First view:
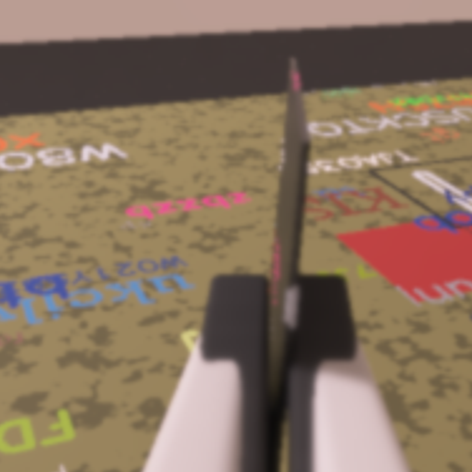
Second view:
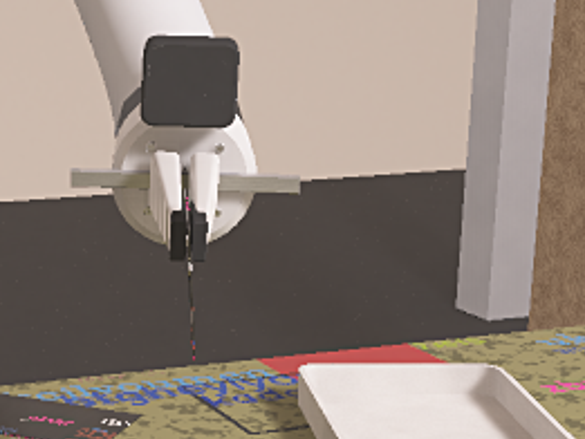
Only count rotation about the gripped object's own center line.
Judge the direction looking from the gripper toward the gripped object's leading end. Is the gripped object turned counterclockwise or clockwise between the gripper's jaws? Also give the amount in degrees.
Clockwise, 5°
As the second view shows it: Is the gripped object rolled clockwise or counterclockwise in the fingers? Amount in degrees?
Counterclockwise, 5°
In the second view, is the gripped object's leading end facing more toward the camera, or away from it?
Toward
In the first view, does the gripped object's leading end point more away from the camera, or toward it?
Away
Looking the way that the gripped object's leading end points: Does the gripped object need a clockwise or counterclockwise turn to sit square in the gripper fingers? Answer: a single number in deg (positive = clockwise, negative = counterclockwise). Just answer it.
-5
